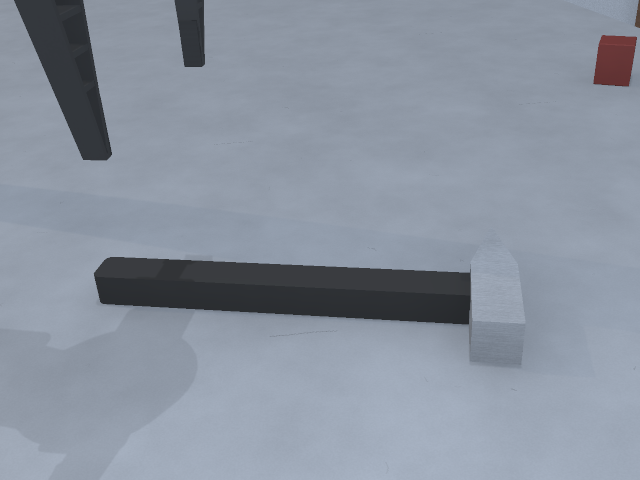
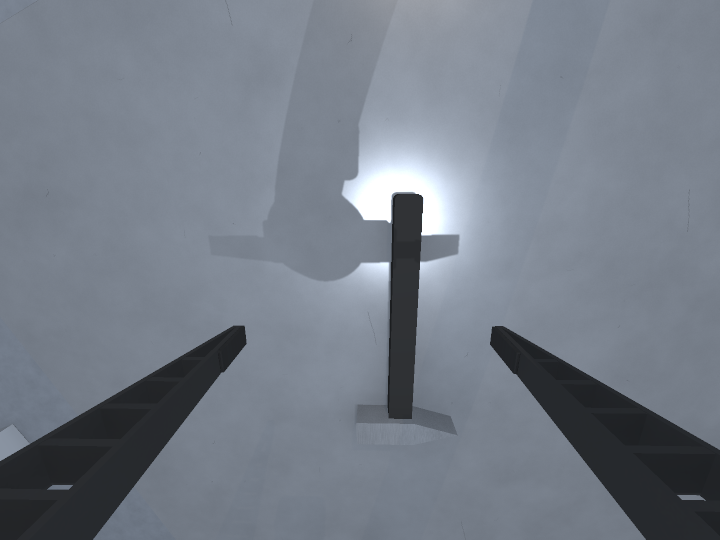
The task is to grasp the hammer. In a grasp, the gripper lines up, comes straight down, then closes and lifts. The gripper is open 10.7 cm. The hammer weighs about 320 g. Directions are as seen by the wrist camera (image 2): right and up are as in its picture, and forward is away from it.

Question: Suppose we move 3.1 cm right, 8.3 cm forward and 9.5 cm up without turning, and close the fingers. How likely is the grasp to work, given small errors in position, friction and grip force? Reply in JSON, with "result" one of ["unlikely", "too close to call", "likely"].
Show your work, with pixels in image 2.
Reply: Open fingertips: (332, 178) and (481, 176)
Their height above the table: 1.2 cm
Way in: clear.
Between the pads: nothing. They close 0.7 cm to the side of it.
Answer: {"result": "unlikely"}
